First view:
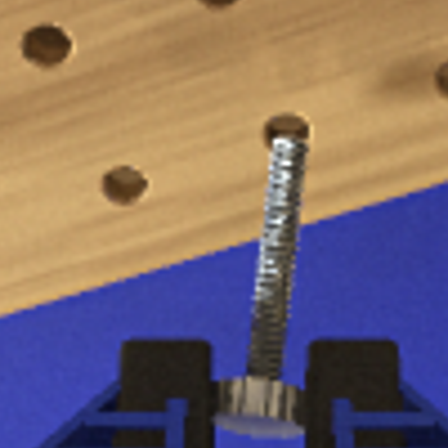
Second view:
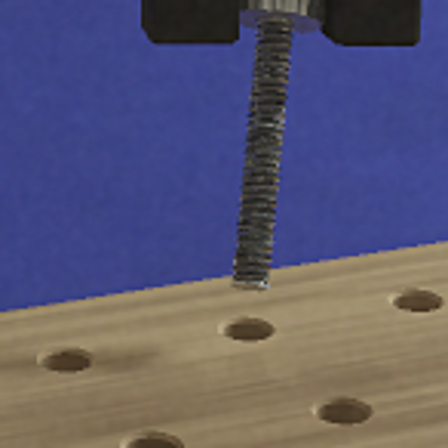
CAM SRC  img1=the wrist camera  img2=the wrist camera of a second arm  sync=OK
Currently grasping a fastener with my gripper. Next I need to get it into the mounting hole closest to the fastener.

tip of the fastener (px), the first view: (290, 143)
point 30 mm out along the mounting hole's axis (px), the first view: (293, 316)
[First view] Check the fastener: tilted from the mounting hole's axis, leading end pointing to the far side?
no
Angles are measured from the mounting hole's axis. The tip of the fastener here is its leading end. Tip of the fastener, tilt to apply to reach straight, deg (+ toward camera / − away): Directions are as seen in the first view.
-31°
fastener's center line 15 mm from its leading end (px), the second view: (264, 139)
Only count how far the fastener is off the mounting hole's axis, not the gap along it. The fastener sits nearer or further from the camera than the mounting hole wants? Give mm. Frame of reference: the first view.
Nearer, 2.7 mm.
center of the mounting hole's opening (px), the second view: (246, 329)
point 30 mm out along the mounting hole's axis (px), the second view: (258, 44)
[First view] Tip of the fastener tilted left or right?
Right
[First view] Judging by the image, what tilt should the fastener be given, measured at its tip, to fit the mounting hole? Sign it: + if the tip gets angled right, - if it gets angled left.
-8°
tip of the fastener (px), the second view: (250, 288)
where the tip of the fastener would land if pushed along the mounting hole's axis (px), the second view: (247, 340)
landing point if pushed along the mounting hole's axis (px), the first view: (289, 113)
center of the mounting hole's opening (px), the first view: (288, 134)
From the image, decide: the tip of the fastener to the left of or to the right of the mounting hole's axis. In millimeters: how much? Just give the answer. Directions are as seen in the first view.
right, 0.2 mm
